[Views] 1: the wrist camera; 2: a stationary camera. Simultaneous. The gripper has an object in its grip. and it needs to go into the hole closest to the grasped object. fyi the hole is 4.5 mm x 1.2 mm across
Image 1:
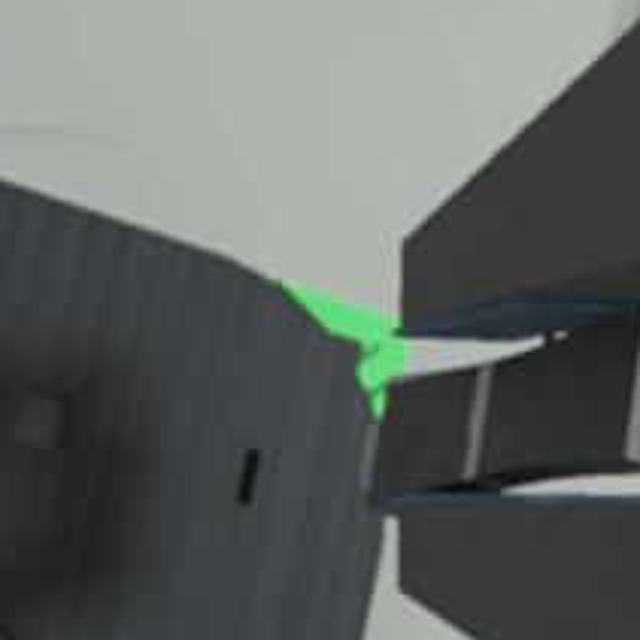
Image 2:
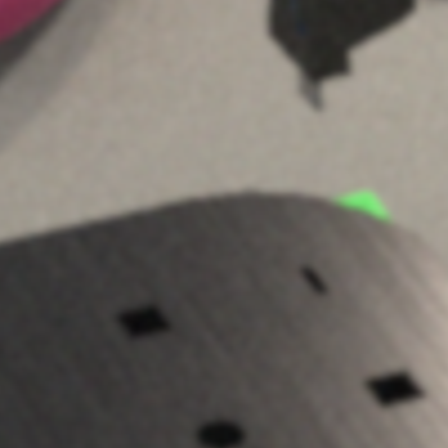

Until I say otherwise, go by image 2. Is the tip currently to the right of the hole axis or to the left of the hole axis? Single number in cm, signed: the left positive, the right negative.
0.01
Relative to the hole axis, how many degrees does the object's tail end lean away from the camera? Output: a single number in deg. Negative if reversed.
3
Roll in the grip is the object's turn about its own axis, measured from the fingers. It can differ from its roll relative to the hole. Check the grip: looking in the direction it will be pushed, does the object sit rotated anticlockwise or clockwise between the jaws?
It sits rotated clockwise between the jaws.
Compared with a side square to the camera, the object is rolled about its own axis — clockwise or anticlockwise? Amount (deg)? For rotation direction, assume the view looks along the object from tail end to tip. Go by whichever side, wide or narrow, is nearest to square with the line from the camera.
Hard to tell from this view: somewhere between 2 degrees clockwise and 39 degrees anticlockwise. I'd look again from closer, or from another side.
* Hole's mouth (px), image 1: [248, 476]
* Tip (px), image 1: [367, 458]
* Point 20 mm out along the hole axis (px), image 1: [369, 460]
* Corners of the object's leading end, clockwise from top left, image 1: [367, 428], [377, 431], [367, 487], [357, 485]
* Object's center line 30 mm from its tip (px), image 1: [618, 395]
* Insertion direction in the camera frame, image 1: [-0.47, 0.08, 0.88]
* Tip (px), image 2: [311, 101]
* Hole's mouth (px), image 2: [313, 279]
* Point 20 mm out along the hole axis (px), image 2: [311, 99]
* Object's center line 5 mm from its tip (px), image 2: [309, 52]
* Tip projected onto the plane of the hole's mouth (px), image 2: [313, 278]
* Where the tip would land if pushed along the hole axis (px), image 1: [249, 474]
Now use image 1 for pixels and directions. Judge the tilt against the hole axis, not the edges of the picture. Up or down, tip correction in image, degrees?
Up 3°
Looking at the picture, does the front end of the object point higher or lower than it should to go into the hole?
lower
